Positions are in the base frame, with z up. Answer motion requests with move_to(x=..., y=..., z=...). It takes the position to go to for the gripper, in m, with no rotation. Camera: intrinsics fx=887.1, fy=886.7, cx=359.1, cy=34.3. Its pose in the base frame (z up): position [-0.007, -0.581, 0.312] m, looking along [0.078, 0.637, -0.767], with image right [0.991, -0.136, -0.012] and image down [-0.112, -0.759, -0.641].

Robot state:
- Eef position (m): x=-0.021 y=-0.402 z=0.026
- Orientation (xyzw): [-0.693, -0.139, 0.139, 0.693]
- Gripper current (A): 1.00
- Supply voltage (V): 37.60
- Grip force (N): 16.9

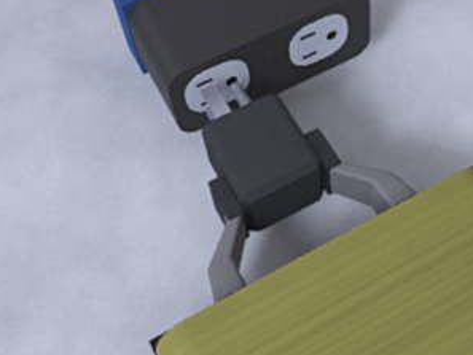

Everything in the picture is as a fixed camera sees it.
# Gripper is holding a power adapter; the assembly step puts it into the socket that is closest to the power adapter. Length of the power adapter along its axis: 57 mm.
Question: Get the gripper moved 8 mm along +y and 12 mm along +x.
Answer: move_to(x=-0.009, y=-0.394, z=0.026)

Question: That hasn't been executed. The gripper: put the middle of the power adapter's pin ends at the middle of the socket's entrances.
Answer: move_to(x=-0.022, y=-0.399, z=0.026)
